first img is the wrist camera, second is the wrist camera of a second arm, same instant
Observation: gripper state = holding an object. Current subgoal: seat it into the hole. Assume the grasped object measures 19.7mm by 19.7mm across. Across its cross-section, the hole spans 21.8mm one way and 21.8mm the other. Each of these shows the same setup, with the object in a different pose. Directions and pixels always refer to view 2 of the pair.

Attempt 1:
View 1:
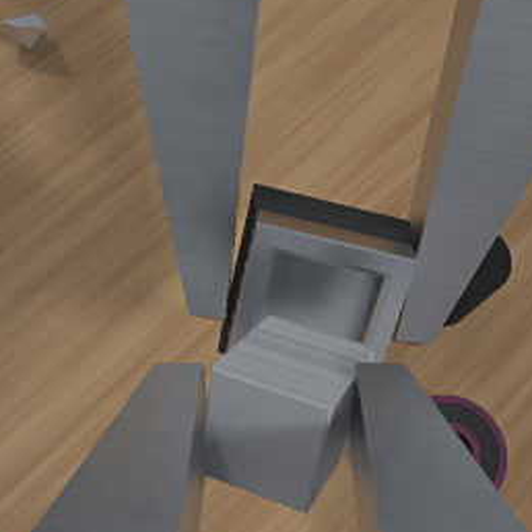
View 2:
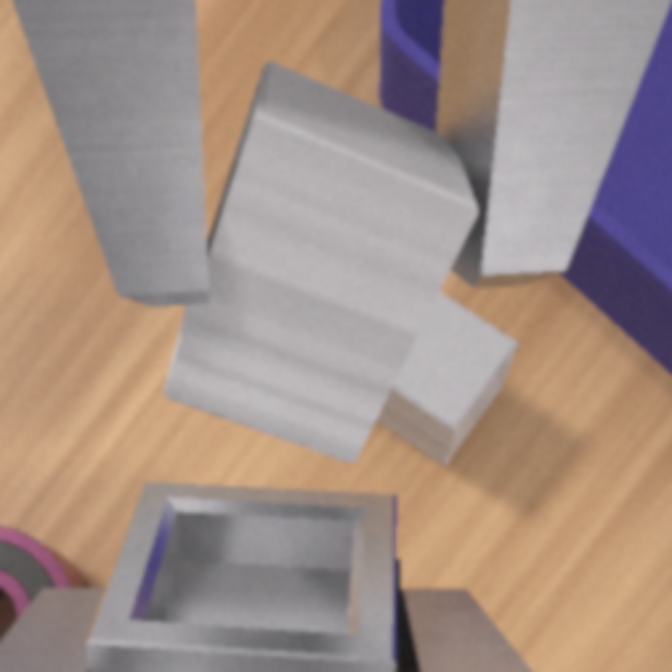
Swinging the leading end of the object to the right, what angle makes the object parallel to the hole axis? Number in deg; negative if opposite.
20
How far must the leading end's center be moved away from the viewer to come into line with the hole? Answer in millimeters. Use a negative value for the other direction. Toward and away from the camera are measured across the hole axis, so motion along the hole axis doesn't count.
-4.0
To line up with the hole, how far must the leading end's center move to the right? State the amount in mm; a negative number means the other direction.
-0.9
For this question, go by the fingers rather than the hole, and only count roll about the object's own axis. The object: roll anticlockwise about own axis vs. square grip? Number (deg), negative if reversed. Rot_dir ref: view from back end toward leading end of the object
-11
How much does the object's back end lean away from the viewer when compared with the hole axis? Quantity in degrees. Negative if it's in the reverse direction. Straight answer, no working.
-1

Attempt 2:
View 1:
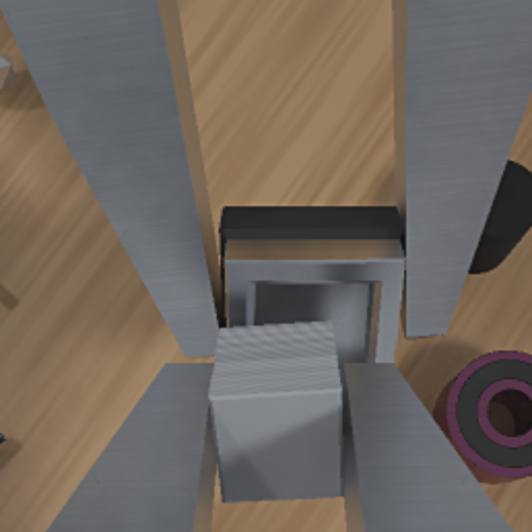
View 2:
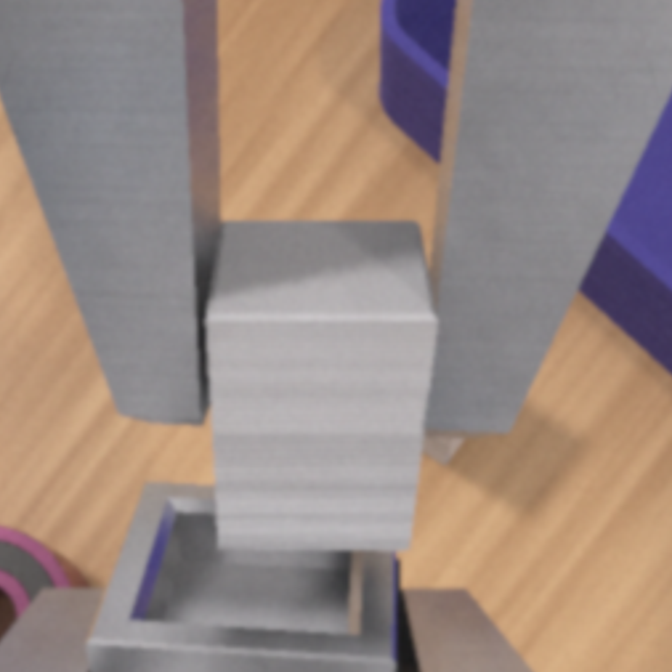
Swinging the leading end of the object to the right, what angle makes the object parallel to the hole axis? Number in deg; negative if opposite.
0
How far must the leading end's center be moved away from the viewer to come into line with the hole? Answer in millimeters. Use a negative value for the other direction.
-2.4
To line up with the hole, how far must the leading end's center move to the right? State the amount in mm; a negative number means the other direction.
-6.3
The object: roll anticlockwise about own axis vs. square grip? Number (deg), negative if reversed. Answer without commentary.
4
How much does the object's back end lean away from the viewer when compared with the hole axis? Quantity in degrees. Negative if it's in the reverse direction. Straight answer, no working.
-5

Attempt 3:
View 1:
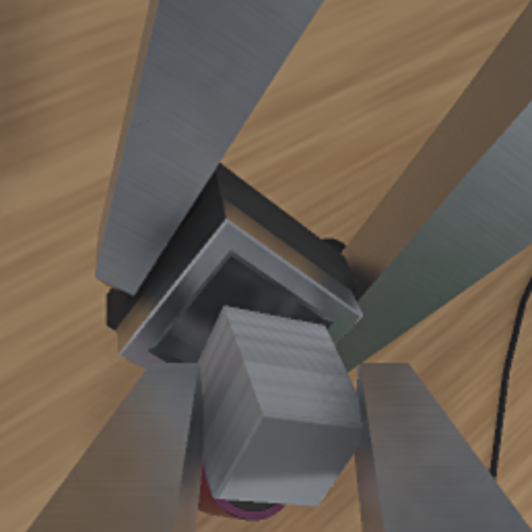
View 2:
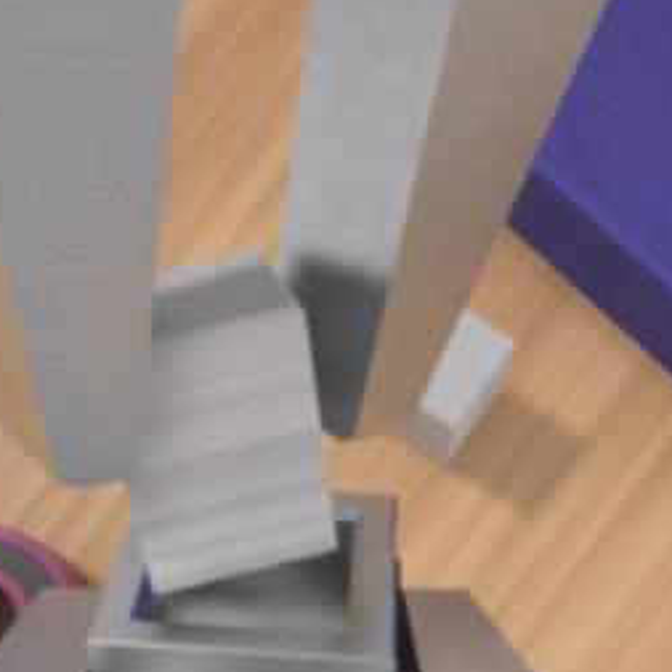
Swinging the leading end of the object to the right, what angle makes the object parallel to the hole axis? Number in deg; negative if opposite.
-9
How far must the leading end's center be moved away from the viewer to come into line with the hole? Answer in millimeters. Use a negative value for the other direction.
-1.2
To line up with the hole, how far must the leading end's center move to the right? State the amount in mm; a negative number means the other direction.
2.7
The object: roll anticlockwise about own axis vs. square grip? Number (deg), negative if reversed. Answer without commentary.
-25
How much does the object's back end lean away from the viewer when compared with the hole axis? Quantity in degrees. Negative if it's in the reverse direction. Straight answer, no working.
3

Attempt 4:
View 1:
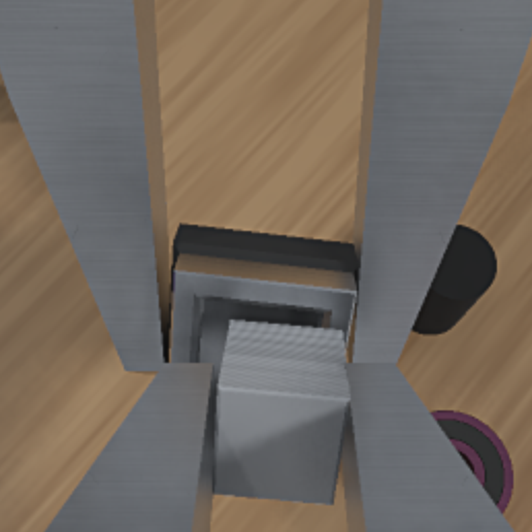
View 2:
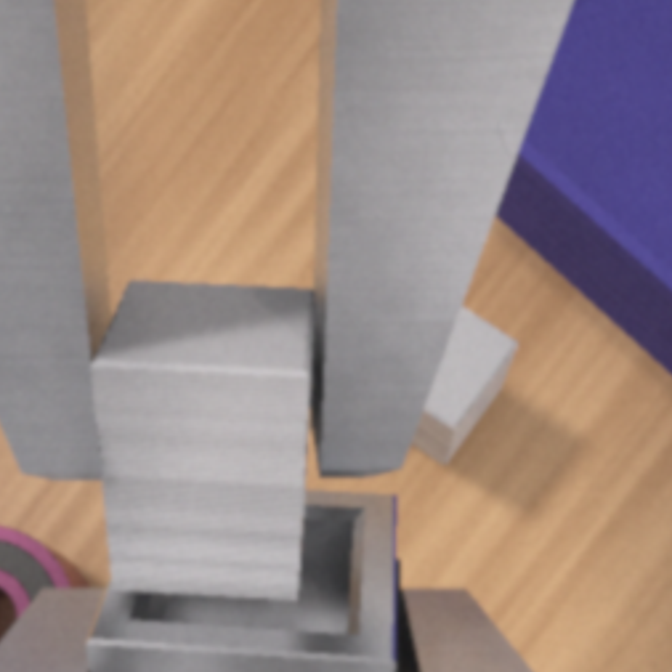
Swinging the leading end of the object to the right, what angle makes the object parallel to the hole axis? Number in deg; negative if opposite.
1
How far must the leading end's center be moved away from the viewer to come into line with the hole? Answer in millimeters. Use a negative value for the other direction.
-1.4
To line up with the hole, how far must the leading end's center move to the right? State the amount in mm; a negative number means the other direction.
4.6
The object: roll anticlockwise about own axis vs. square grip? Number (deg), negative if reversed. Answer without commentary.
-5
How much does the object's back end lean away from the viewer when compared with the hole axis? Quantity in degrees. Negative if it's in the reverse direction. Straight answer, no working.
0
